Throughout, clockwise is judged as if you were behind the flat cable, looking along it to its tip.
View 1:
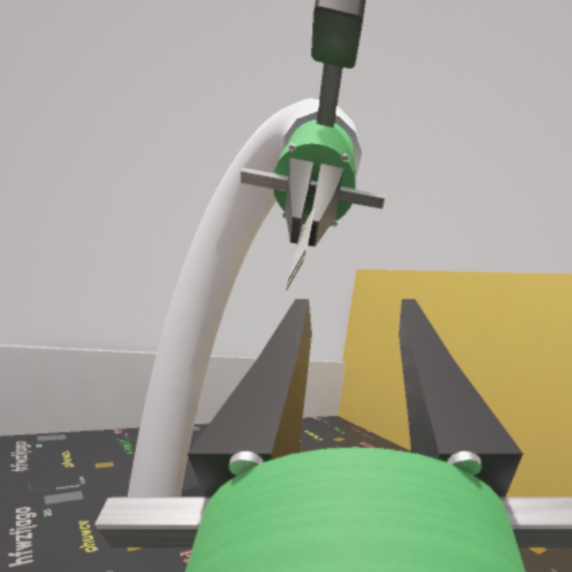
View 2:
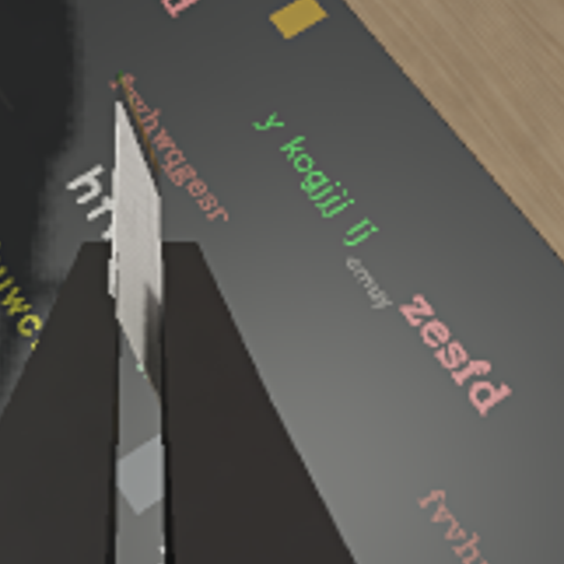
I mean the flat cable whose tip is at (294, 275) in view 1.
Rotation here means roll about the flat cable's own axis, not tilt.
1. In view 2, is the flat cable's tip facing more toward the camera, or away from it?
Away
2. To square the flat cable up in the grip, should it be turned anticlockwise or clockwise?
Clockwise
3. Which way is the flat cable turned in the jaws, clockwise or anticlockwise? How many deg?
20° anticlockwise
